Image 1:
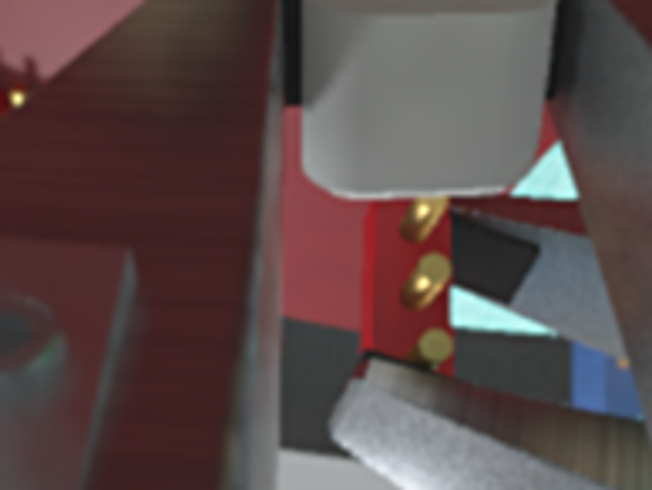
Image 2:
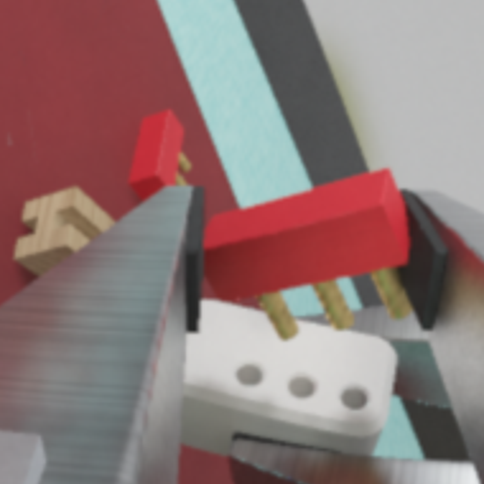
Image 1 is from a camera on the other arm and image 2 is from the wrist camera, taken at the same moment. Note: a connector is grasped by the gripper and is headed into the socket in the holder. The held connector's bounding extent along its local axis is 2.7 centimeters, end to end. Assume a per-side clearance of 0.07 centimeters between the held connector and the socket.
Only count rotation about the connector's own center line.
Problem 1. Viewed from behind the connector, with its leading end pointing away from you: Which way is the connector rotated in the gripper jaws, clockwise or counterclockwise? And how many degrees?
19° clockwise
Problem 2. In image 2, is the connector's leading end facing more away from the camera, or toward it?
Away
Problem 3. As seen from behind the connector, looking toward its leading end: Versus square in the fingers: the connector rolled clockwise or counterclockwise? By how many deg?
19° clockwise
